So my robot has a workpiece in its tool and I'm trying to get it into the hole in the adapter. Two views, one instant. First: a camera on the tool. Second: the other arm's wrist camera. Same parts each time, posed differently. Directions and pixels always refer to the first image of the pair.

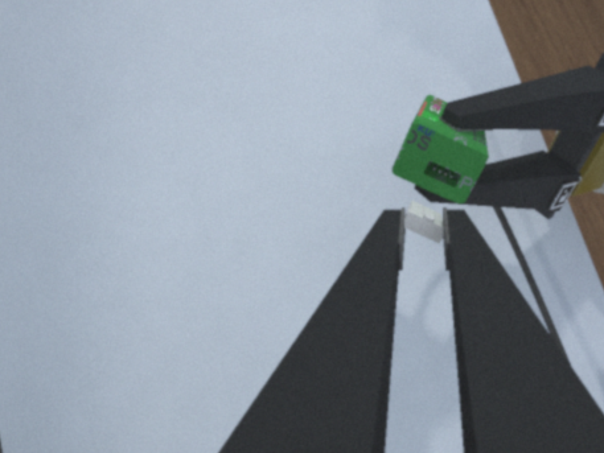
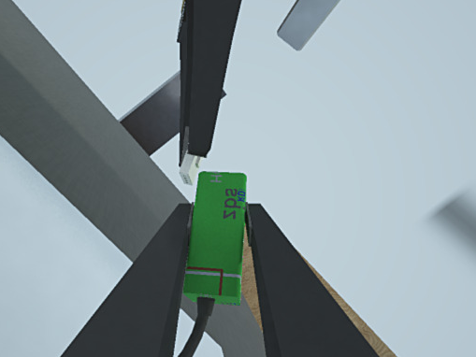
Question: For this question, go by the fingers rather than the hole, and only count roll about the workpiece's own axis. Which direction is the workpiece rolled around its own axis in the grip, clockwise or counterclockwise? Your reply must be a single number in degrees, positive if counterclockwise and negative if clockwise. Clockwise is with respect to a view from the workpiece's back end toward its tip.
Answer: -25.8
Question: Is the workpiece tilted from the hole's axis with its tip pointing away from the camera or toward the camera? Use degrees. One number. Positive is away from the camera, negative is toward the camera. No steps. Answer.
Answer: 10.3
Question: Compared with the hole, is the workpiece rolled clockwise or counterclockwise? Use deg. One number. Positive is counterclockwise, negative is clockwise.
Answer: -1.4
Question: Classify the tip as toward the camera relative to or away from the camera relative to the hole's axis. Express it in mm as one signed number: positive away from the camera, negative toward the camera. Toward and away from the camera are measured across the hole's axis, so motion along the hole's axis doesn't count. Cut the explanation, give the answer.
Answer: 14.0

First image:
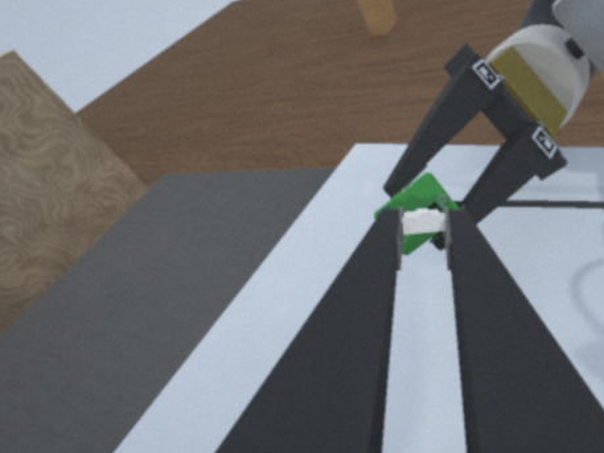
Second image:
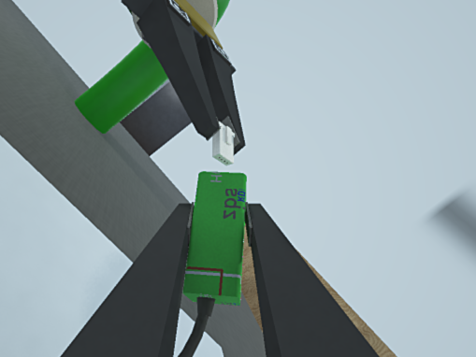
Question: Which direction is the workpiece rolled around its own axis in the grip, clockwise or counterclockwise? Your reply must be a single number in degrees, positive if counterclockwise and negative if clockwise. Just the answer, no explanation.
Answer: 4.9
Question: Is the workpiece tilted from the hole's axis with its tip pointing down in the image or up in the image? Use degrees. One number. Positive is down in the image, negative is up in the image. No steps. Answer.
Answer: -1.7
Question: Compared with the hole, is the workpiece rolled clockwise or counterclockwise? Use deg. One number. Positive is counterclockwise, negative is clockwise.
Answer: -32.9
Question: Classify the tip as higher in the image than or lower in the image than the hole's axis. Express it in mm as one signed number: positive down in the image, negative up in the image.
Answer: -0.5

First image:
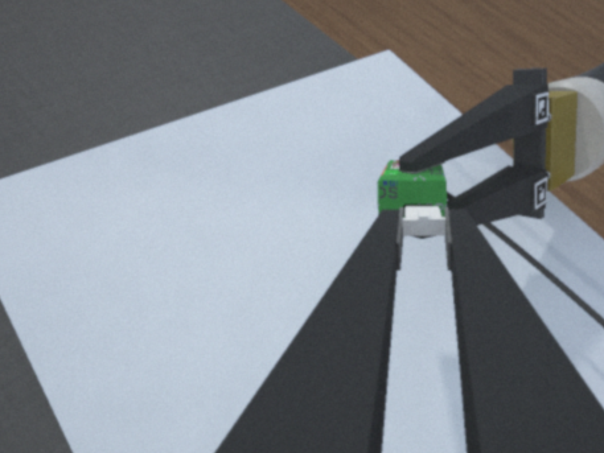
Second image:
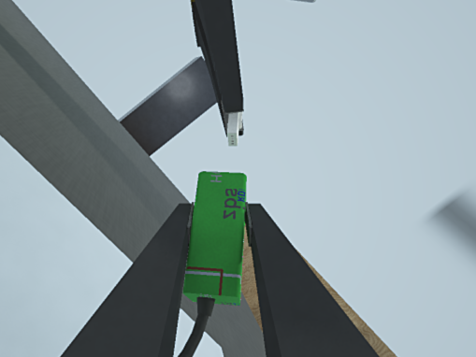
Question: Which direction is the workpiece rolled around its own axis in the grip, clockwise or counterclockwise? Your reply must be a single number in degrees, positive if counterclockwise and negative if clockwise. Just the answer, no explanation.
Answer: 0.0
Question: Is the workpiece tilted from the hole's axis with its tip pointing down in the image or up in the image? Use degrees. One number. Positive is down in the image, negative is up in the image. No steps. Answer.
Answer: 0.0
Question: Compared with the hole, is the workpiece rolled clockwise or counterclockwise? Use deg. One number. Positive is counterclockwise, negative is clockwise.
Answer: 0.0
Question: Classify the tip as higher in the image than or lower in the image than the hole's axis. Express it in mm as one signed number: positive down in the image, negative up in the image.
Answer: -4.9

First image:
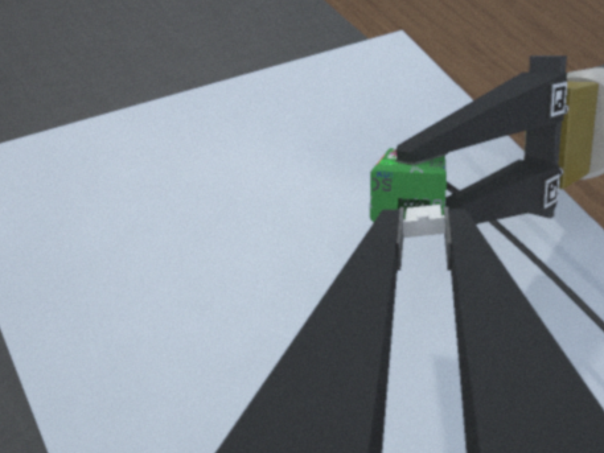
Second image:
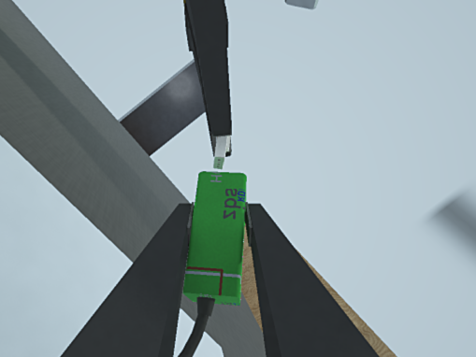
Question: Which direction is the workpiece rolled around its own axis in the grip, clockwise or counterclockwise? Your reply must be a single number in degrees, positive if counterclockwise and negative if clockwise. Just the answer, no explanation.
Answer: 6.4
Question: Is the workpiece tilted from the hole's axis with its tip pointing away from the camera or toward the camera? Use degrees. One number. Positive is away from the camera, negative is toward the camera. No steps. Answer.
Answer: 2.1
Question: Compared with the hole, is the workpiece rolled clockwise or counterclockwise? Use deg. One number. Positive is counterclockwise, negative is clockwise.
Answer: 9.0

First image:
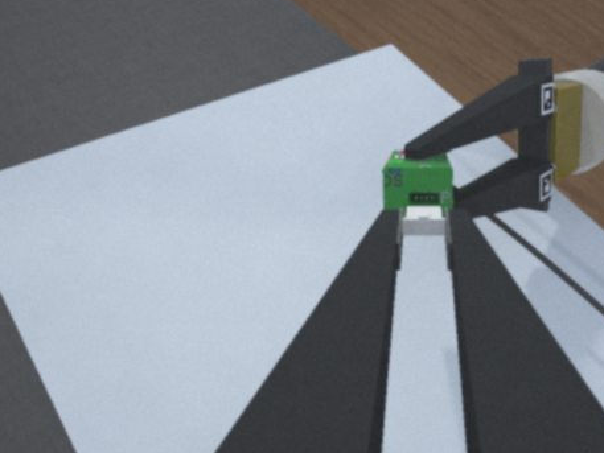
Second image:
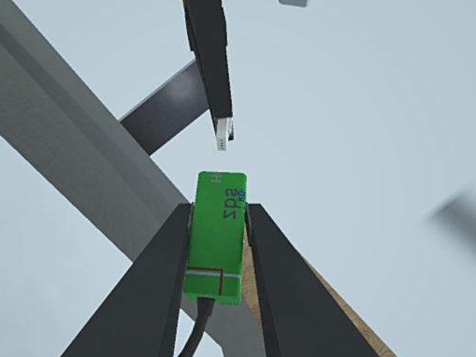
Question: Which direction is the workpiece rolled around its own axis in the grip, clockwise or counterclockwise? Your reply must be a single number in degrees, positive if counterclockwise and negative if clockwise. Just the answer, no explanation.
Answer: 0.0
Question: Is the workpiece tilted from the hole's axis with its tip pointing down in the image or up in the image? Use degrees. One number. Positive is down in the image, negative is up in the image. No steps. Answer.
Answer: 0.0
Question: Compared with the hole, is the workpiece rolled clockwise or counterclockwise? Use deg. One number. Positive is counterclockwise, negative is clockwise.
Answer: 0.0
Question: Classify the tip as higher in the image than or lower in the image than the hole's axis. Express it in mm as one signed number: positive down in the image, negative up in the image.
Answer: 0.0
